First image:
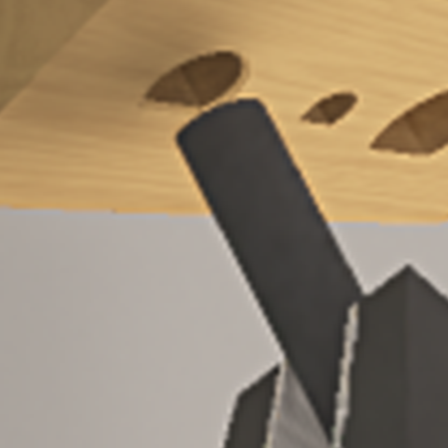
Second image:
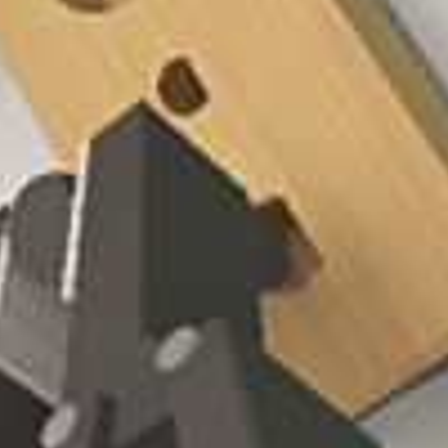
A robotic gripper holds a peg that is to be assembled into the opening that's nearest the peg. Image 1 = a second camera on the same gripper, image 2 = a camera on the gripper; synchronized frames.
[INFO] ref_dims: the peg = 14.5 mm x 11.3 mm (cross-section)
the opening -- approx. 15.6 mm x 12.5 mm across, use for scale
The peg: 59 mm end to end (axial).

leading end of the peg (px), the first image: [219, 126]
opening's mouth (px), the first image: [196, 89]
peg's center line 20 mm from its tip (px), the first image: [281, 245]
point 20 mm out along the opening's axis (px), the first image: [259, 201]
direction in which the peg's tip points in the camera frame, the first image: [-0.47, -0.87, 0.14]
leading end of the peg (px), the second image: [257, 250]
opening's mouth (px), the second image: [278, 243]
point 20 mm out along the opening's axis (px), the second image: [221, 245]
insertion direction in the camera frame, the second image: [0.46, 0.03, 0.89]
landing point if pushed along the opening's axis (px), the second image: [277, 249]
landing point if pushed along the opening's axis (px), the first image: [196, 85]
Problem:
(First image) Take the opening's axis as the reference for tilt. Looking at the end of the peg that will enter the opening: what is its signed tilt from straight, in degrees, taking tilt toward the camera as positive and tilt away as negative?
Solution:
4°
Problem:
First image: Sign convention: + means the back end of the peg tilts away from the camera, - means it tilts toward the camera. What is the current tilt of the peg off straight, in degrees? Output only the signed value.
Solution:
+4
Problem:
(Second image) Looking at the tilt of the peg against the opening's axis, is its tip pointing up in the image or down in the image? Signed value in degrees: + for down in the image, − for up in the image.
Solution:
4
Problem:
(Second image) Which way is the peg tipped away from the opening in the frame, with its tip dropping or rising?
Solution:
dropping
